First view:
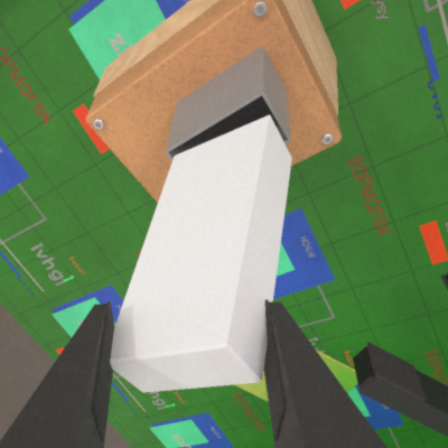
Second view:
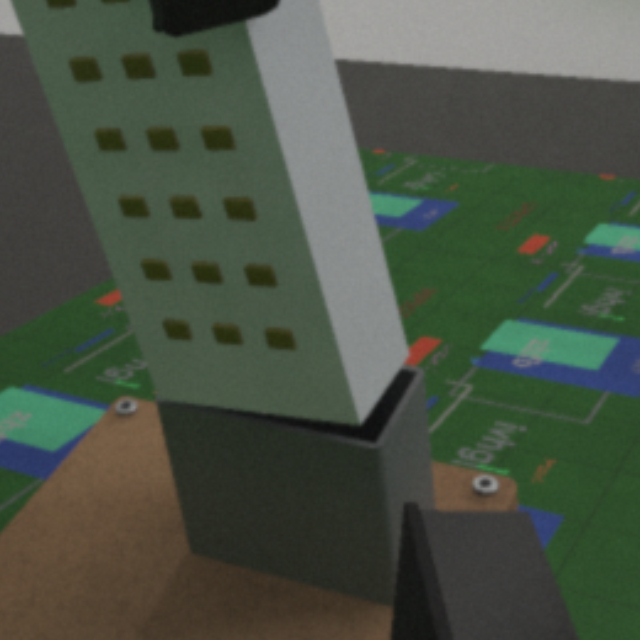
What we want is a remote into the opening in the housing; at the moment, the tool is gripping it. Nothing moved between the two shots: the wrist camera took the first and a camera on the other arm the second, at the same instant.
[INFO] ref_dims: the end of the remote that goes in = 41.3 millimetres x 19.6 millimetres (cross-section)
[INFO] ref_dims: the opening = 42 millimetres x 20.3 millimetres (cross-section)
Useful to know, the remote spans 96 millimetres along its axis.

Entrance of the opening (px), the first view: [226, 146]
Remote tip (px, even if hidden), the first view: [231, 155]
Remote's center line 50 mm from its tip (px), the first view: [208, 250]
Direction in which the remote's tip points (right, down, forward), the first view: [0.21, -0.81, 0.54]
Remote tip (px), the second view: [283, 381]
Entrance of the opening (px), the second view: [288, 385]
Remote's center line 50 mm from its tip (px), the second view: [203, 127]
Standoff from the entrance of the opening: 3 mm
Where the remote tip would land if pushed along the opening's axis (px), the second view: [285, 395]
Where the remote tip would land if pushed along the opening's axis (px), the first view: [232, 150]
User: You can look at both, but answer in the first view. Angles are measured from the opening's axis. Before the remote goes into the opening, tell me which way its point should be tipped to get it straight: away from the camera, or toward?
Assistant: Away
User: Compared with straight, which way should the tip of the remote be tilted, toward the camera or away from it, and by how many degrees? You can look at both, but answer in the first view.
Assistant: Away from the camera, 5°
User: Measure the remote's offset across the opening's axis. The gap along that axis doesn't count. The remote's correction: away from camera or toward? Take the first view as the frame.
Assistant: Toward the camera.
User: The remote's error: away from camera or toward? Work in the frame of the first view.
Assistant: Away from the camera.
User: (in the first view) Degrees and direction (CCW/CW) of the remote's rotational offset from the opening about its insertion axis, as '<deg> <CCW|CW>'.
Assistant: 3 CW
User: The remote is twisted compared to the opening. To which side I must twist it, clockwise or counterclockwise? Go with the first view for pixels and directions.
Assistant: Counterclockwise
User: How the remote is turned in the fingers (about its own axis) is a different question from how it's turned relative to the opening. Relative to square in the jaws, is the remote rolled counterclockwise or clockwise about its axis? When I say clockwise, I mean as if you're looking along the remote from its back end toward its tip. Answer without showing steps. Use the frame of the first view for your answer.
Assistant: Counterclockwise
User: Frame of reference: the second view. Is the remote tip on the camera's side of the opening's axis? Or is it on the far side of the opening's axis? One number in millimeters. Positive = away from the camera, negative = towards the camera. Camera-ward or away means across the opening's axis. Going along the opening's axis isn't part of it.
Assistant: -3
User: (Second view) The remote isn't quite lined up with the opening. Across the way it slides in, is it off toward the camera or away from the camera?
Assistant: toward
